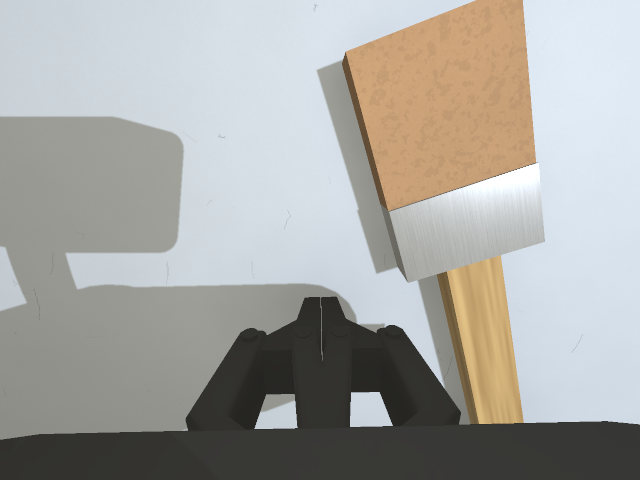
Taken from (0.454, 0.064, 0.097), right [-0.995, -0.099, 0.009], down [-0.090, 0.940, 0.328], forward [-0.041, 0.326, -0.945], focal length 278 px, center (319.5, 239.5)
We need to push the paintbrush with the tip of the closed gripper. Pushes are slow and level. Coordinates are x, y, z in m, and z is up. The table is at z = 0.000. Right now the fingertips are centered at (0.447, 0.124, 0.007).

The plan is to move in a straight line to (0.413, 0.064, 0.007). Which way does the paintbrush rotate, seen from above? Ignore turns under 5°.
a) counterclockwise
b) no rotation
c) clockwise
c

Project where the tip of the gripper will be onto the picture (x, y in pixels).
(449, 159)

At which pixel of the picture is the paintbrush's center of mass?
(466, 263)
